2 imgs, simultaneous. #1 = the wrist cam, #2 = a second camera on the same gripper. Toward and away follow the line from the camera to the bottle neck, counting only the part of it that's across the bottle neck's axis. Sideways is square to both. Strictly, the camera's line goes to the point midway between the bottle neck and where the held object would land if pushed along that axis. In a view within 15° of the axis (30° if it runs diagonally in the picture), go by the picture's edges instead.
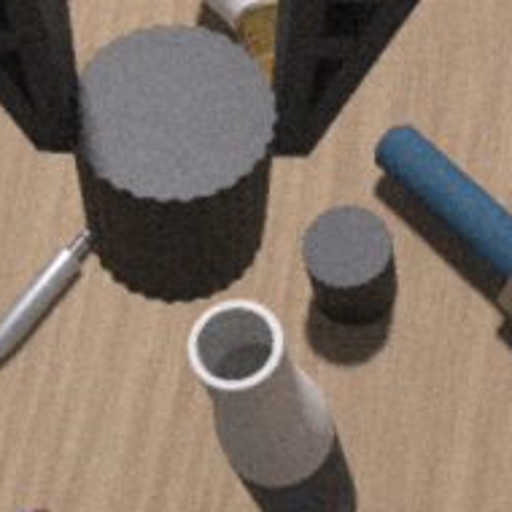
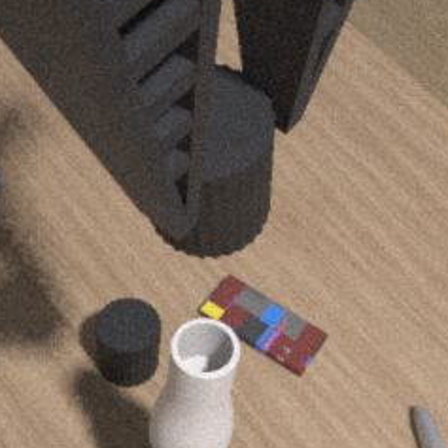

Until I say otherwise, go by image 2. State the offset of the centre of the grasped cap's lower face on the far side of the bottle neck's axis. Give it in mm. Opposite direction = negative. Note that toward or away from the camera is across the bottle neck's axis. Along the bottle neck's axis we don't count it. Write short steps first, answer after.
Image 2: lower end at (209, 204), bottle neck at (205, 347)
Image 1: lower end at (176, 223), bottle neck at (234, 343)
Let g be the gap along the axis, d the offset away from image 2's camera, and s the offset to the right in image 2
s ≈ -3.7 mm
In image 2 it looks 23.7 mm out along the axis: 0.5 g + 0.87 d + 0.02 s = 23.7
In image 1 it looks 0.0 mm across the axis (right is positive): -0.99 d - 0.17 s = 0.0
Solving: g = 46.4 mm, d = 0.6 mm
=> 0.6
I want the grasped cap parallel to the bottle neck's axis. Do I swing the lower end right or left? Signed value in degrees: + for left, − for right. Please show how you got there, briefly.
Lower end at (209, 204)
10 mm back along its center line: (206, 171)
If it were straight, that would be at (214, 163)
The difference has a component of 6.6 px left
At about 6.39 px/mm, that's 6.6 / 6.39 = 1.0 mm
Its back end leans asin(1.0 / 10) = 6° that way, so its lower end points right
=> 6
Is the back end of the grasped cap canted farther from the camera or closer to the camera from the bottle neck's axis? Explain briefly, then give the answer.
Lower end at (209, 204)
10 mm back along its center line: (206, 171)
If it were straight, that would be at (214, 163)
The difference has a component of 8.3 px closer to the camera
At about 4.79 px/mm, that's 8.3 / 4.79 = 1.7 mm
Its back end leans asin(1.7 / 10) = 10° that way, so its lower end points farther from the camera
=> Closer
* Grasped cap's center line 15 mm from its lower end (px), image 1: (174, 155)
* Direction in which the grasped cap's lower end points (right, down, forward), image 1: [-0.04, 0.39, 0.92]
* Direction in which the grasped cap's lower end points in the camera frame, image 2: [-0.04, 0.39, 0.92]
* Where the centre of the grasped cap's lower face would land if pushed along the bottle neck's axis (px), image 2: (189, 341)
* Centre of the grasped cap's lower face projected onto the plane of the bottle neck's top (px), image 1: (244, 364)
